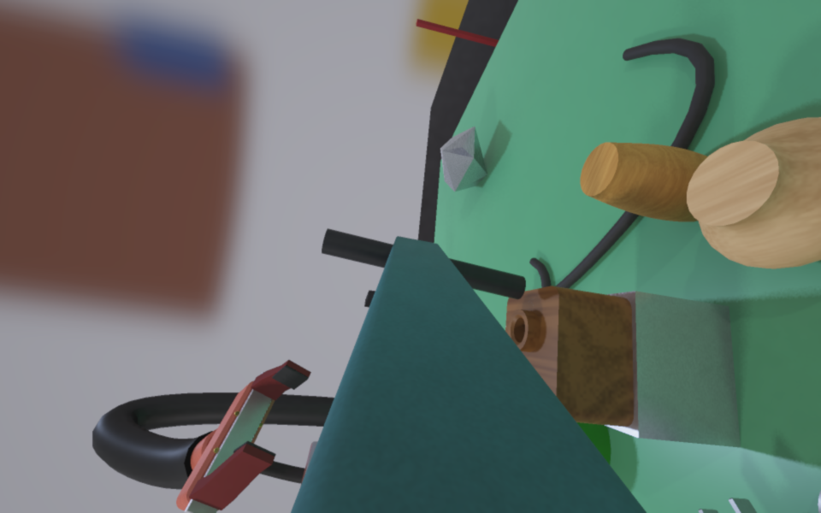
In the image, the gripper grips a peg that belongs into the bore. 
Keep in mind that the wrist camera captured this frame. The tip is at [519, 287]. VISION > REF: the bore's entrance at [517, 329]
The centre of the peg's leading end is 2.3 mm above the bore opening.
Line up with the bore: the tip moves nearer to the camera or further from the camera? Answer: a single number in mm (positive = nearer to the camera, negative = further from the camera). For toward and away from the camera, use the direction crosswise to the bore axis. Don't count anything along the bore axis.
-2.4
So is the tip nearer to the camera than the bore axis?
yes
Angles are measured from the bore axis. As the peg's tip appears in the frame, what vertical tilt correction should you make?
Tip tilted up
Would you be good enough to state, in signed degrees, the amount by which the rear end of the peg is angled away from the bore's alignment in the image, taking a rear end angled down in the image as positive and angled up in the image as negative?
-4.4°
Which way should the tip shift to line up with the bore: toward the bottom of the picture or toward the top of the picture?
down
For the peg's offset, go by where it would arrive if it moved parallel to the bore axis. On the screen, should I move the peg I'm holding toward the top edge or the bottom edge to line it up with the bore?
bottom
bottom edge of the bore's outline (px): [516, 342]
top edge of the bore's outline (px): [518, 317]
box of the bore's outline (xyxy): [511, 317, 523, 342]
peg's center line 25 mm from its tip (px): [461, 273]
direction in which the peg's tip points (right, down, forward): [0.96, 0.23, 0.12]
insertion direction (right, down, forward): [0.98, 0.16, 0.14]
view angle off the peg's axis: 63.9°
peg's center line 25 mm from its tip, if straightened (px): [460, 278]
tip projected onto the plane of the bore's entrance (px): [525, 288]
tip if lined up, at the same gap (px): [512, 328]
